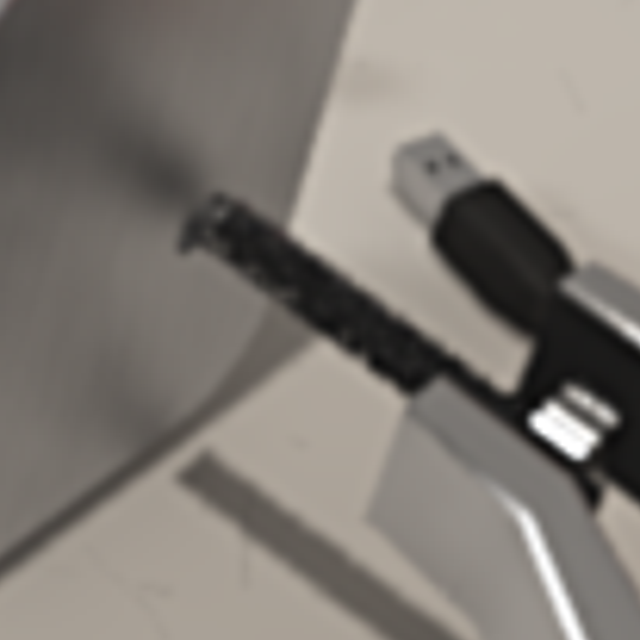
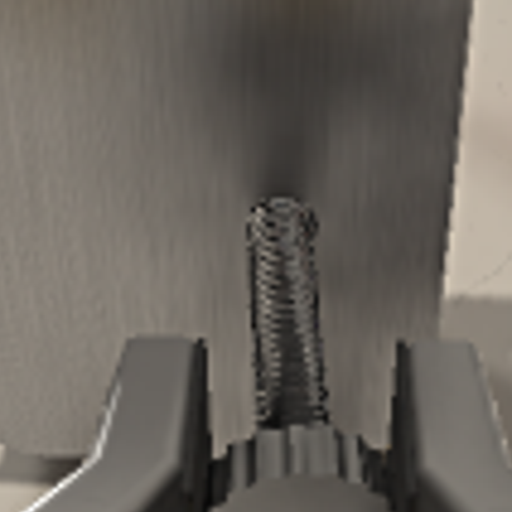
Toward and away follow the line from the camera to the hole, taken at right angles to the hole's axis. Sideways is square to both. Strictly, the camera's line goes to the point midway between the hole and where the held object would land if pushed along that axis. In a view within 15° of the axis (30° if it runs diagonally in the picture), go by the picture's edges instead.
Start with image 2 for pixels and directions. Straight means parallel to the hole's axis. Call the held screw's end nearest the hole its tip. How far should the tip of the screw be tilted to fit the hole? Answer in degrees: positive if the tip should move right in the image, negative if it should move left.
+4°
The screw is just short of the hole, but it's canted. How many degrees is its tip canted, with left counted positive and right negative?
+4°
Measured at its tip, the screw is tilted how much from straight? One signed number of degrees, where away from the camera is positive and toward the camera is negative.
-3°
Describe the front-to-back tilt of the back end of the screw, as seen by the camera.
Leaning away from the camera
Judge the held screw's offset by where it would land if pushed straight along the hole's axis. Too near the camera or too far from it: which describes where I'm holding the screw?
Too near the camera.
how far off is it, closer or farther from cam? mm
closer, 3 mm
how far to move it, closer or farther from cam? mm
farther, 3 mm
